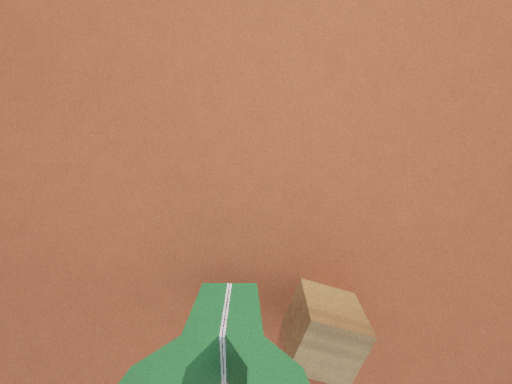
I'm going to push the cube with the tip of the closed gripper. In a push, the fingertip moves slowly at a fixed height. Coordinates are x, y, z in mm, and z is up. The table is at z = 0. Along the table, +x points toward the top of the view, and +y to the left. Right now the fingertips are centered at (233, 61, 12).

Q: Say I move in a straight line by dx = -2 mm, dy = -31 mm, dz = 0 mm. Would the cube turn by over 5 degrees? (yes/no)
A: yes

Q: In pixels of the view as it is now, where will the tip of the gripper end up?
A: (307, 307)

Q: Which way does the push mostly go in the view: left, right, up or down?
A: right

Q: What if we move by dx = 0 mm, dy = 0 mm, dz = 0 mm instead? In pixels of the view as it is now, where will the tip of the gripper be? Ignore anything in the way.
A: (230, 303)

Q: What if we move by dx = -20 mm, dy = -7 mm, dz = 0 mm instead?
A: (248, 343)
